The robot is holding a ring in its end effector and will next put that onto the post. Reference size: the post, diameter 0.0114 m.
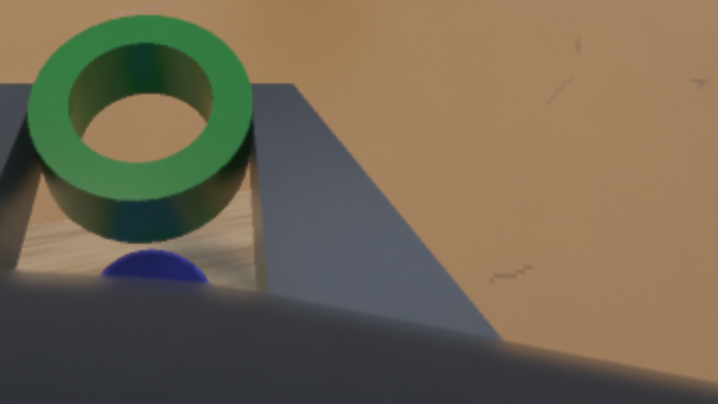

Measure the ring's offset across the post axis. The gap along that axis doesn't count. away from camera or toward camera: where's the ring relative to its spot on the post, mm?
away from camera, 13.0 mm

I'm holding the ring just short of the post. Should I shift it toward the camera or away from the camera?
I should shift it toward the camera.

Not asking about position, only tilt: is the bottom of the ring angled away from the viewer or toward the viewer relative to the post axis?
Away

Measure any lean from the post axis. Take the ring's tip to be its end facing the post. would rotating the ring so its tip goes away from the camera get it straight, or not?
no

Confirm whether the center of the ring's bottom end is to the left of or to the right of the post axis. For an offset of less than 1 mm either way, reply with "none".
Left

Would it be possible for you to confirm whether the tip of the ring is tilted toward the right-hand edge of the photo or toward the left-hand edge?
It is tilted toward the right-hand edge.
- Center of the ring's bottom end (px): (146, 148)
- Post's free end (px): (153, 306)
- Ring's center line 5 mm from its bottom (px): (143, 118)
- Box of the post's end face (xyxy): [95, 252, 210, 365]
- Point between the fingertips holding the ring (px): (146, 115)
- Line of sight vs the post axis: 24 degrees
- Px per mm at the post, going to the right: 11.6
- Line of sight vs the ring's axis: 32 degrees
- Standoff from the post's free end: 4.4 mm
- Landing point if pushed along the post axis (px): (143, 174)
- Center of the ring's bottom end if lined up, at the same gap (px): (157, 283)
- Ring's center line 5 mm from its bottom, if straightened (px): (150, 116)
